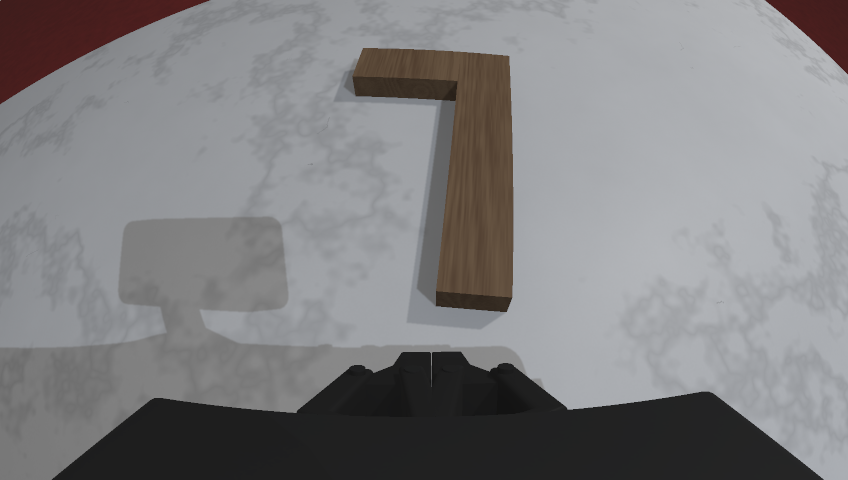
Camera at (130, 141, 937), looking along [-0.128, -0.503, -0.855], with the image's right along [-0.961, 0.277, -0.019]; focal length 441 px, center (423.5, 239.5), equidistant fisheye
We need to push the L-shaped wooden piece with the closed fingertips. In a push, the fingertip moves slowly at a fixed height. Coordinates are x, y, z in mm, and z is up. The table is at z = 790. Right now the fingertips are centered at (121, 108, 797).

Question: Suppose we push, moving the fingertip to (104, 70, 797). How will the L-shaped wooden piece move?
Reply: It slides along with almost no turn.
